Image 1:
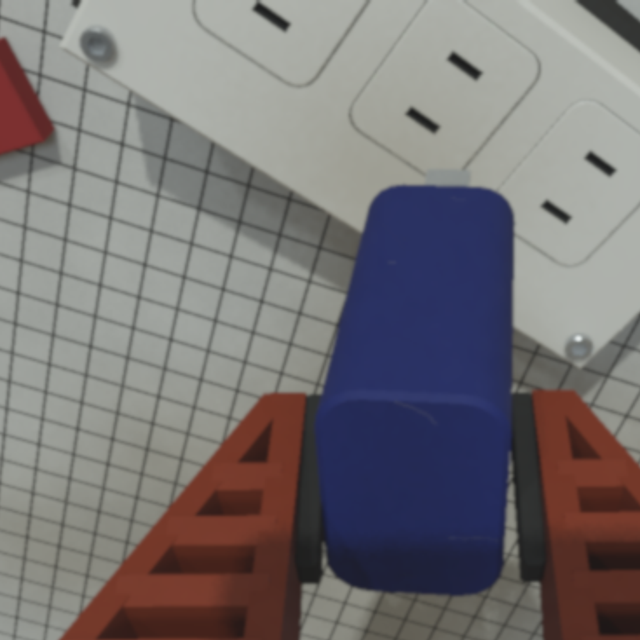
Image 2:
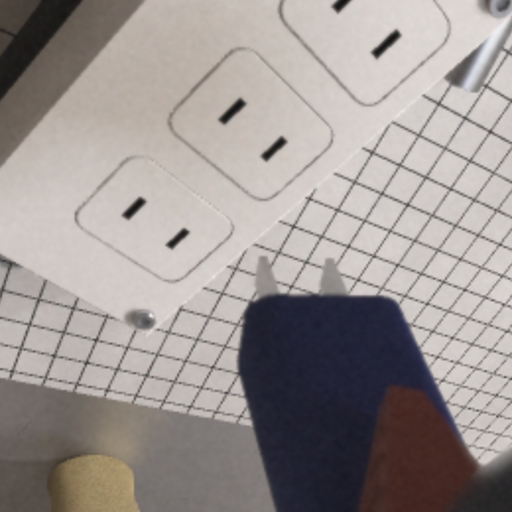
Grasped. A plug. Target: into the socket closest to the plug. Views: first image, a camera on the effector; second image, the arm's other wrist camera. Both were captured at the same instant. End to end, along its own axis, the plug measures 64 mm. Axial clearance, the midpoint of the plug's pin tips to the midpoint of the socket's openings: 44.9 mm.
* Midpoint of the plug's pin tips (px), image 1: (448, 212)
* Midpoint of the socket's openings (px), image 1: (443, 93)
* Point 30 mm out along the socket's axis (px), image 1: (445, 172)
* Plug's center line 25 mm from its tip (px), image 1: (437, 301)
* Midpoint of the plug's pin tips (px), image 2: (293, 270)
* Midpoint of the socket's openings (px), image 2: (253, 130)
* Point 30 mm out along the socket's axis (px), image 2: (275, 217)
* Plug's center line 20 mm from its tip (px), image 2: (319, 341)
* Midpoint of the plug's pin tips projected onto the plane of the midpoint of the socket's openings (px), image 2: (258, 132)
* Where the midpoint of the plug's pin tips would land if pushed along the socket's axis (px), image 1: (445, 87)

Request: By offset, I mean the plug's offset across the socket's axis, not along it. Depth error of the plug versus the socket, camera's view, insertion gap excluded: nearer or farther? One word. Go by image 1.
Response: nearer

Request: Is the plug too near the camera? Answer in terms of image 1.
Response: Yes

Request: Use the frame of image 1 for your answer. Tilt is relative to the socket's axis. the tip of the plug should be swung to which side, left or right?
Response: left

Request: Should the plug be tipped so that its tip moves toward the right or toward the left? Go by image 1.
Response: Its tip should move toward the left.

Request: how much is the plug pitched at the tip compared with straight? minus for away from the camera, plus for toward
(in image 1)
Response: -3°

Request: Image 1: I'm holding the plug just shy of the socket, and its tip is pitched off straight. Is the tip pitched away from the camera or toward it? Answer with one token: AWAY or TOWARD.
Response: AWAY

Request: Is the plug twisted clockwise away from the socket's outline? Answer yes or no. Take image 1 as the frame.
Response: No

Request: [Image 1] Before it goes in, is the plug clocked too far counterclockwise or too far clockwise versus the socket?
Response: counterclockwise

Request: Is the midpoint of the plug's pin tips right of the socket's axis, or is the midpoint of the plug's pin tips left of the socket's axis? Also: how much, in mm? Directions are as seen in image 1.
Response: 0 mm

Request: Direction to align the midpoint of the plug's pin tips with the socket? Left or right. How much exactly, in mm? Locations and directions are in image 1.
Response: 0 mm
